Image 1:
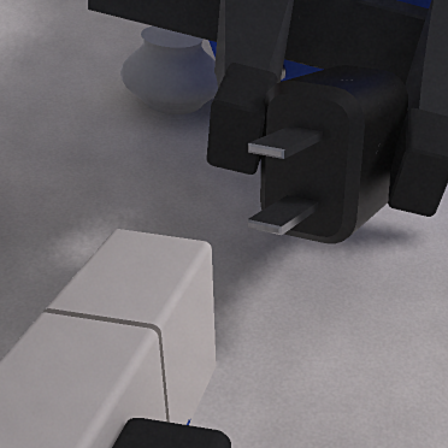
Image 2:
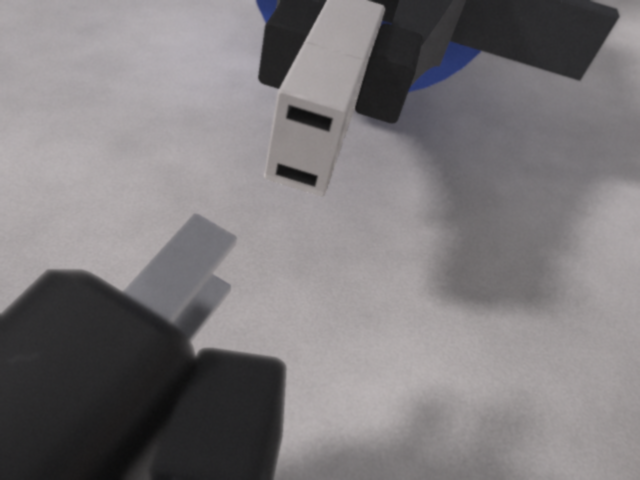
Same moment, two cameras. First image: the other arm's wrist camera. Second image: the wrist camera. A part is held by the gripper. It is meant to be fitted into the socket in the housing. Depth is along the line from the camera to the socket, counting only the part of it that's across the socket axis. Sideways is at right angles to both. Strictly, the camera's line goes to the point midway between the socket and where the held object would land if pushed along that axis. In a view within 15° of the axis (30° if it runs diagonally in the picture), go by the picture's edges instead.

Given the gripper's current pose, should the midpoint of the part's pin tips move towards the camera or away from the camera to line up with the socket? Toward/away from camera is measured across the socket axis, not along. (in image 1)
away

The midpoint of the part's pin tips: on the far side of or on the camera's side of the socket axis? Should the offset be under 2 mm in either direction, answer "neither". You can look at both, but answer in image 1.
camera's side

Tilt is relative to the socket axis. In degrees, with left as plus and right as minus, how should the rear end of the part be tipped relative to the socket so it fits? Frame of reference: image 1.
+16°

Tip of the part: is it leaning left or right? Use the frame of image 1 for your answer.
Left.

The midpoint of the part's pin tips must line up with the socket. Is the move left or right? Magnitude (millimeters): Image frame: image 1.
left, 4 mm

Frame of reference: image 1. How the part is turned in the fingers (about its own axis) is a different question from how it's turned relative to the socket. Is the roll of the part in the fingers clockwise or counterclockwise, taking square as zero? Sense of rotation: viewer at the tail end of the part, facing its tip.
clockwise

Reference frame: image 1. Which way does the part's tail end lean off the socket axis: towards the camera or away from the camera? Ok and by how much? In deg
away, 1°
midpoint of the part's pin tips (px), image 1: (264, 190)
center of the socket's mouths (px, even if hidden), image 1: (168, 302)
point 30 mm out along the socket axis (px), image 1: (234, 197)
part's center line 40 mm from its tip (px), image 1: (353, 141)
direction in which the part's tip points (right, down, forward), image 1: [-0.35, 0.38, -0.85]
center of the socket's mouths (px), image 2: (302, 148)
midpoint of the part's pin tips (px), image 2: (215, 253)
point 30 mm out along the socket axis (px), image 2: (248, 275)
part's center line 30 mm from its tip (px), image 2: (51, 450)
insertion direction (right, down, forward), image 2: [0.23, -0.69, 0.68]
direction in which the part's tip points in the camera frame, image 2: [0.48, -0.68, 0.56]
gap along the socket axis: 30 mm
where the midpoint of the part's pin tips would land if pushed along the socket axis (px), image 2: (276, 130)
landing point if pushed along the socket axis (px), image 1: (206, 294)
